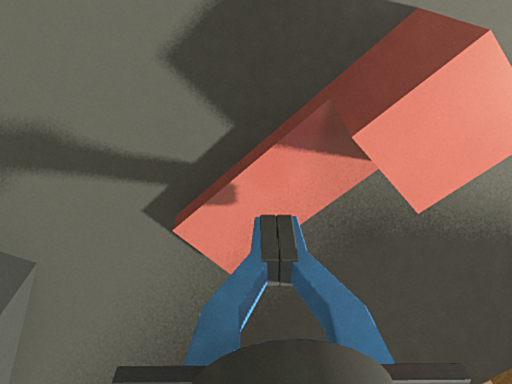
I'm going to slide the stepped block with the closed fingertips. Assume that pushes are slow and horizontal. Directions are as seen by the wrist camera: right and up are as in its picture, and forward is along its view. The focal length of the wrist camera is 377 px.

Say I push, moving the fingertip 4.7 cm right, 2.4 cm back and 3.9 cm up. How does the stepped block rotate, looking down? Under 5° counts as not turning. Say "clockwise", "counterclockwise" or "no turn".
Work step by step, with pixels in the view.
The push goes from [275, 226] to [388, 141].
In the view, it goes mostly right.
The center of mass is at [356, 142]. Projected to the push's height, it's at [365, 157].
The push's line passes through the center of mass.
Pushing right, through the center of mass, slides it with almost no turn.
Answer: no turn
